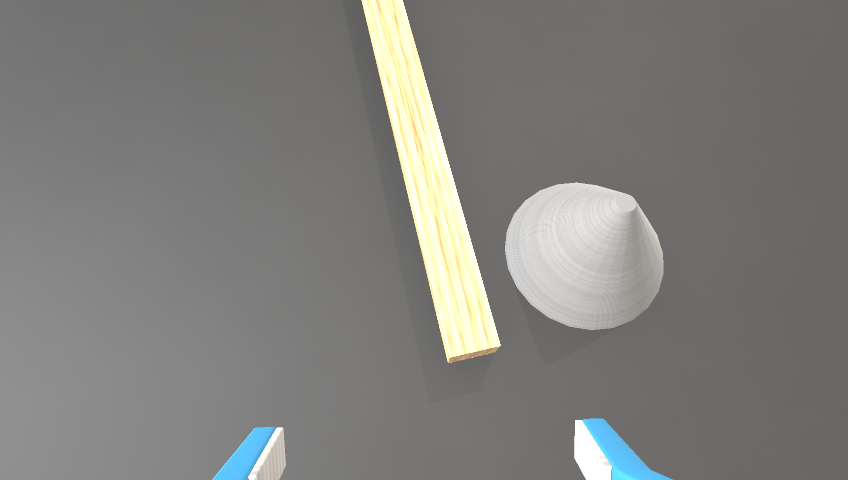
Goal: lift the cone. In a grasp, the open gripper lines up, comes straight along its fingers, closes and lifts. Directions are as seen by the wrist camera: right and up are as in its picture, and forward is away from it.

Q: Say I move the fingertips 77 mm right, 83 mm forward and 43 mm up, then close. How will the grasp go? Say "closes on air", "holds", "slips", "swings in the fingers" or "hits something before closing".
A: slips

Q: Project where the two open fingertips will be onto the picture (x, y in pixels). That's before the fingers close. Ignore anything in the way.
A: [516, 265] and [688, 260]

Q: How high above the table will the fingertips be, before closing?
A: 20 mm

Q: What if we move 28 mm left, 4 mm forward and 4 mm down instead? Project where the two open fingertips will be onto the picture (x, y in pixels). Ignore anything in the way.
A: [186, 455] and [466, 447]

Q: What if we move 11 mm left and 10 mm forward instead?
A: [256, 430] and [523, 423]

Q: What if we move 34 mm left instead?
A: [157, 446] and [446, 438]

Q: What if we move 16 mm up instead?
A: [285, 384] and [574, 377]
